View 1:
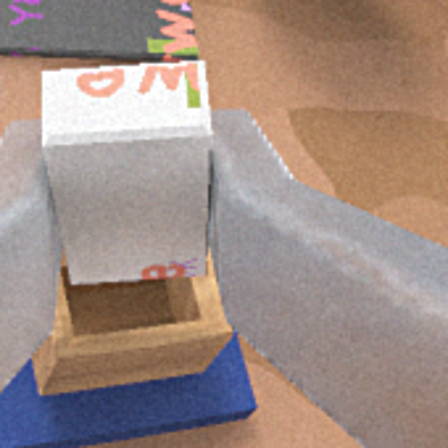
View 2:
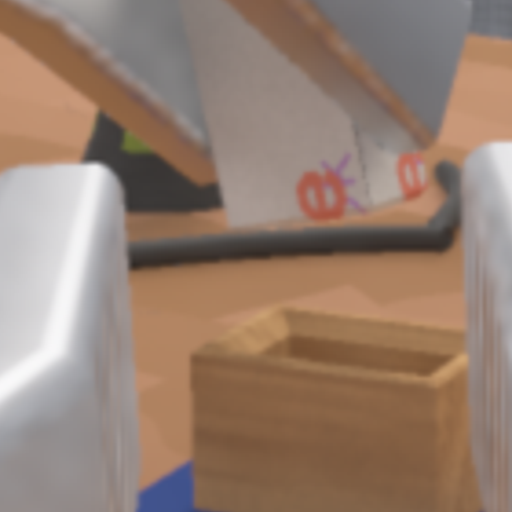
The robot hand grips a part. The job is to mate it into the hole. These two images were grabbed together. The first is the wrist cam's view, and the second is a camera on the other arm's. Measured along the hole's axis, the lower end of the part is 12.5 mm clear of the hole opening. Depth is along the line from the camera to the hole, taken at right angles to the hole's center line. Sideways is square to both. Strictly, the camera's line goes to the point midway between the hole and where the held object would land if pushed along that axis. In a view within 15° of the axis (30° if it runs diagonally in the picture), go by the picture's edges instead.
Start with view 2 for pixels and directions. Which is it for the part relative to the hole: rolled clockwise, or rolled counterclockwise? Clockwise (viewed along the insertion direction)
clockwise

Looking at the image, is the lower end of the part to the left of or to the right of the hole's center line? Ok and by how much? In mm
left, 2.0 mm

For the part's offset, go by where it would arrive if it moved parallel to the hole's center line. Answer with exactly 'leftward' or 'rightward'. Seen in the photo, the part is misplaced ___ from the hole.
leftward

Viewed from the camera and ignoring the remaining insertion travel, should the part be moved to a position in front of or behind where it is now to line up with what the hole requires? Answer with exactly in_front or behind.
in_front

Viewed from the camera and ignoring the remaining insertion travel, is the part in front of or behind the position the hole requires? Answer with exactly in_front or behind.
behind

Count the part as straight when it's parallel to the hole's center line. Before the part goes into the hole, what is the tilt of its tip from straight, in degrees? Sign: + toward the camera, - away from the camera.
+10.0°

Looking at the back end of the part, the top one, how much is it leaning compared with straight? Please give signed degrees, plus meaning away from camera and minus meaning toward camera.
+10.0°

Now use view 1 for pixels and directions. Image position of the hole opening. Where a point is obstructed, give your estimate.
x=134, y=288

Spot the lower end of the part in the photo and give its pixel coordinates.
x=137, y=250

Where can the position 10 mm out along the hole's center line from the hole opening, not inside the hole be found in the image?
x=150, y=258

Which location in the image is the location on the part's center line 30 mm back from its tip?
x=127, y=130

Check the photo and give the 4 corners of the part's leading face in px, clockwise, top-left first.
x=76, y=228, x=194, y=220, x=199, y=272, x=78, y=280

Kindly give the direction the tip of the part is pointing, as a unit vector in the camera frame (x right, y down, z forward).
[0.00, 0.53, 0.85]

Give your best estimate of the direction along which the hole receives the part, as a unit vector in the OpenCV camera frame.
[-0.27, 0.52, 0.81]

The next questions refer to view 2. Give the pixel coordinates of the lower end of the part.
x=330, y=215

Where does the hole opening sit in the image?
x=352, y=341

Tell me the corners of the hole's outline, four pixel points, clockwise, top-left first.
x=239, y=344, x=289, y=315, x=464, y=337, x=418, y=368

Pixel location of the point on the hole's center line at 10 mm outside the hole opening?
x=351, y=244

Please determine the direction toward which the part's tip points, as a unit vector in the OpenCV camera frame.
[0.21, 0.97, 0.08]

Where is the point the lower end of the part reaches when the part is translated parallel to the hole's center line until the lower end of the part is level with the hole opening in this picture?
x=331, y=337

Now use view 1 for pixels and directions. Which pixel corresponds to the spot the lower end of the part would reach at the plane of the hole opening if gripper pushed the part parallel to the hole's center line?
x=117, y=287
